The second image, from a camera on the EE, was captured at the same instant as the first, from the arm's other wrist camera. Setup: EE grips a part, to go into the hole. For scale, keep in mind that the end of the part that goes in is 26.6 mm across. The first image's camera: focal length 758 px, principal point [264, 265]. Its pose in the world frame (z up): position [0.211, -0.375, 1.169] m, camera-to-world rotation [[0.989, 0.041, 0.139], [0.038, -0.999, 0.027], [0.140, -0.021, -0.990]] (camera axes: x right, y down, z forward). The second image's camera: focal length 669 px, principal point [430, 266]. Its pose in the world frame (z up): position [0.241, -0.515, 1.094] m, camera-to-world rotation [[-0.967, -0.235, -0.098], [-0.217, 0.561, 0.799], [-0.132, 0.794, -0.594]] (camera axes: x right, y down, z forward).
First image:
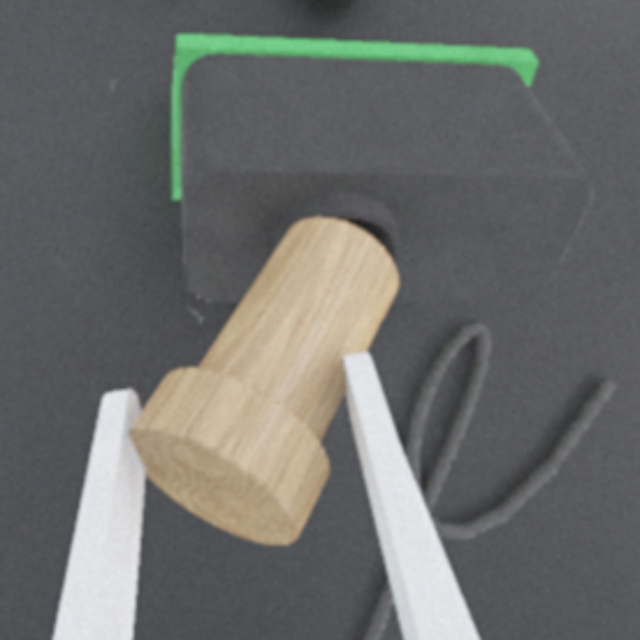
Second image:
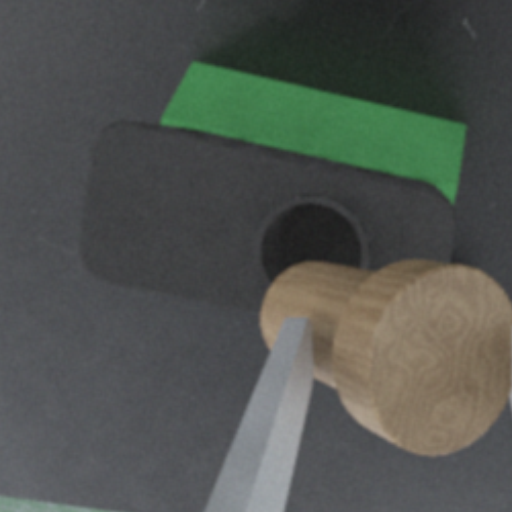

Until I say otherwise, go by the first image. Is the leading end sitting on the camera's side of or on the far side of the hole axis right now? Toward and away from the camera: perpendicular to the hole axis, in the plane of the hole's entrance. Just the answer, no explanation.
camera's side

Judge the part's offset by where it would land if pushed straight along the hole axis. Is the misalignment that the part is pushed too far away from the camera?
No
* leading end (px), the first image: [343, 258]
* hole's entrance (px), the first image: [340, 260]
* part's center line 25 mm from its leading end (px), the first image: [293, 344]
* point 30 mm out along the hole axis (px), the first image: [364, 357]
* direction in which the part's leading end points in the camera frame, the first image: [0.46, -0.69, 0.56]
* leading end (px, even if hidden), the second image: [308, 313]
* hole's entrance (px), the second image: [311, 253]
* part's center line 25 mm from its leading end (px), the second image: [358, 330]
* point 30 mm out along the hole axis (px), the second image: [291, 273]
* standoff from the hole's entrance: 12.8 mm
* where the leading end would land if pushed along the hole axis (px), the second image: [315, 302]
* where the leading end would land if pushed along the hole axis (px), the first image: [334, 219]
